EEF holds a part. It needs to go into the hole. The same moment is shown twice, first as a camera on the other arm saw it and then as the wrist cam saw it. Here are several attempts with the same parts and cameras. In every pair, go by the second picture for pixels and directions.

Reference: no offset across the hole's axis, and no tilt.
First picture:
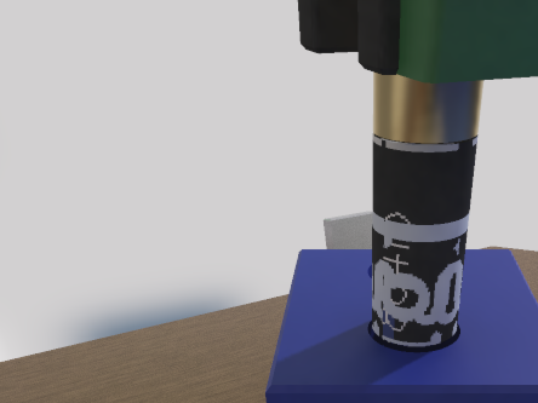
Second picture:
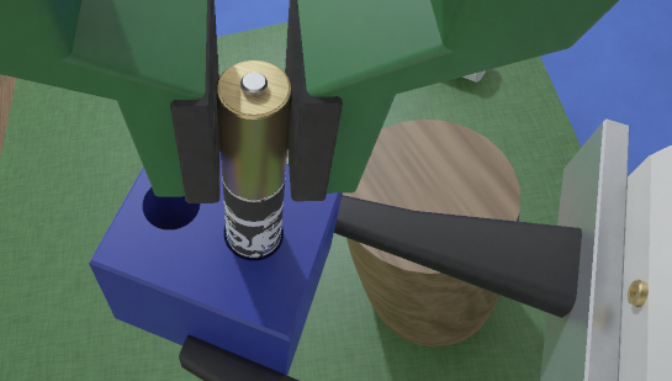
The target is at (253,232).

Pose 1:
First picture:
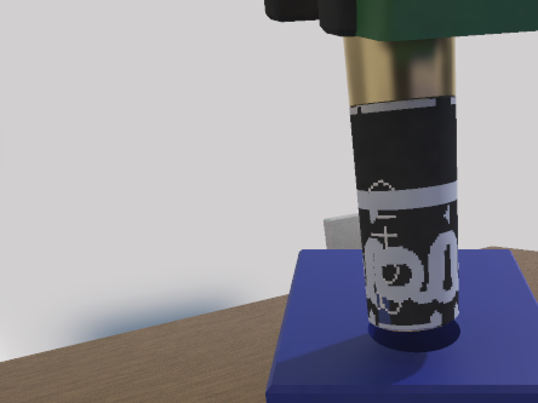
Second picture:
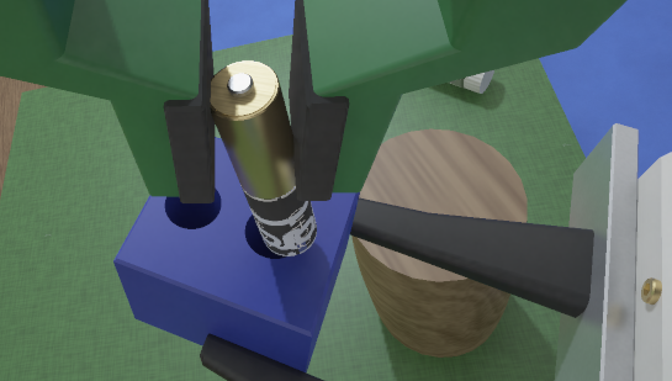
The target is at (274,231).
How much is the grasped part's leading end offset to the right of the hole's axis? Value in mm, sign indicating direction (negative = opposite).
3

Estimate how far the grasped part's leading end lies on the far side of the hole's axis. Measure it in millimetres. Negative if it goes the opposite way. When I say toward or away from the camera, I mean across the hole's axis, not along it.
-1

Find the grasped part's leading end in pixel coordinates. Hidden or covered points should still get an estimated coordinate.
(289,231)

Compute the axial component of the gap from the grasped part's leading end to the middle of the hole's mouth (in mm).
3 mm

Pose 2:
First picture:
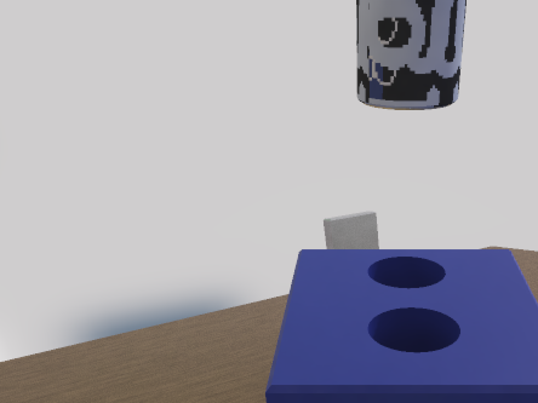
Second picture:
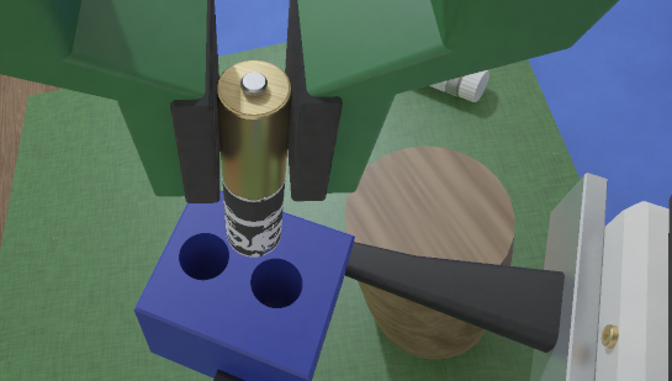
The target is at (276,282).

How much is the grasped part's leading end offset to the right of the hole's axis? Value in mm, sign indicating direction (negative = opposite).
-5

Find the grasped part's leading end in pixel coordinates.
(253,232)

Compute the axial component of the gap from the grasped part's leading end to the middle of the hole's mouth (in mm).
24 mm

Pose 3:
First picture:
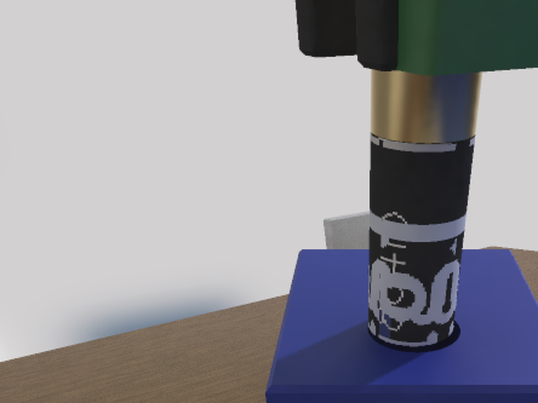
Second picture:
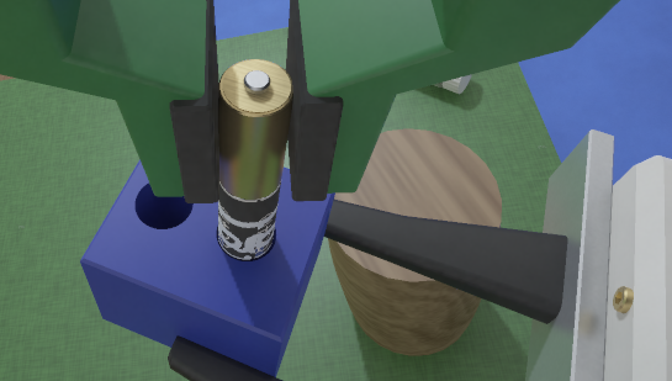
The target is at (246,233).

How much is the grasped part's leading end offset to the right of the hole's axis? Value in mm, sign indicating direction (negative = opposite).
0

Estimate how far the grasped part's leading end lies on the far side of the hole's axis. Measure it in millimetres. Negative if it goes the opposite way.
0

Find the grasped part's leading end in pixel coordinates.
(245,234)

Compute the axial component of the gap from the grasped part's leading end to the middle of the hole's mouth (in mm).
0 mm

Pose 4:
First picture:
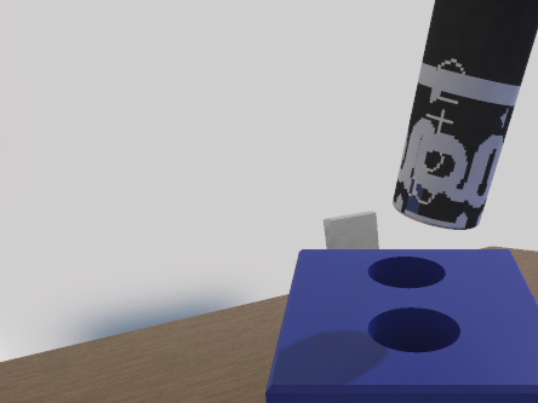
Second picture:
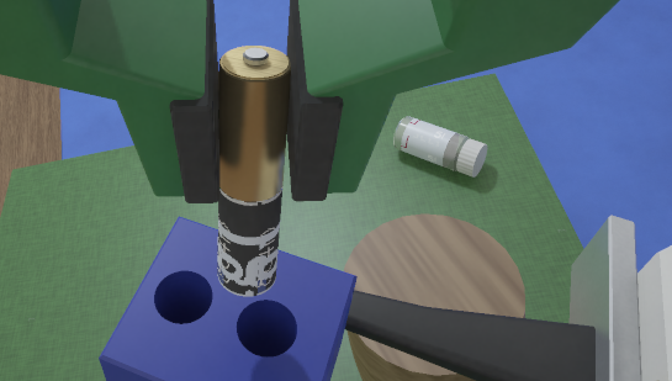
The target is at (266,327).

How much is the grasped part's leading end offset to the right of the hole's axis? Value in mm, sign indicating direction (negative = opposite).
-4

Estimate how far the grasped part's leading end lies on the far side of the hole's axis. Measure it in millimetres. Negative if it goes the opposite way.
4

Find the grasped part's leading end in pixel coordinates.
(246,275)

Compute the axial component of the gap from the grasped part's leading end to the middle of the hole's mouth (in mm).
12 mm

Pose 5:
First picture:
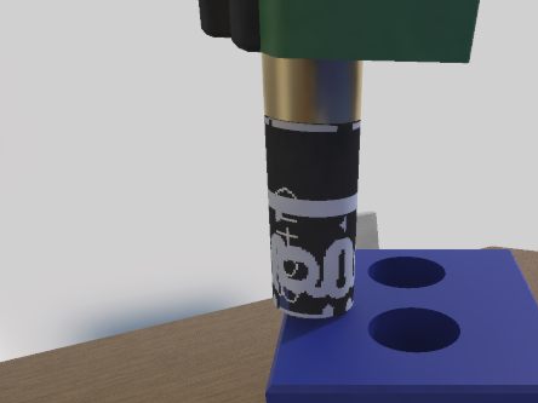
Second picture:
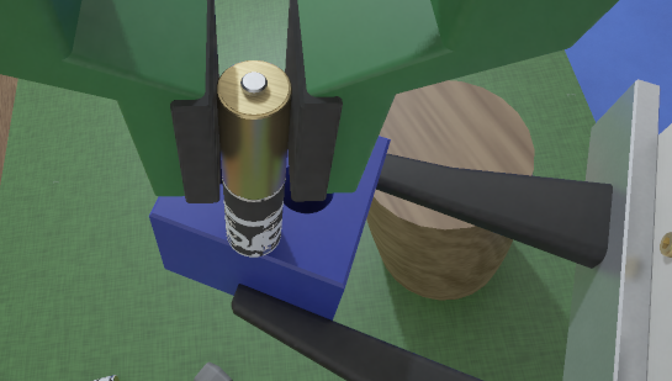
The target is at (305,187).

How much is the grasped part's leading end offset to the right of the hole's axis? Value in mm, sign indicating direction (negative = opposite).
-9

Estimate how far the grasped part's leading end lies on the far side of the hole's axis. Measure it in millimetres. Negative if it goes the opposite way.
-11

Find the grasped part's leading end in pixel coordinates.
(253,232)

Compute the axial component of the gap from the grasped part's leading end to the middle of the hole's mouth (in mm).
0 mm
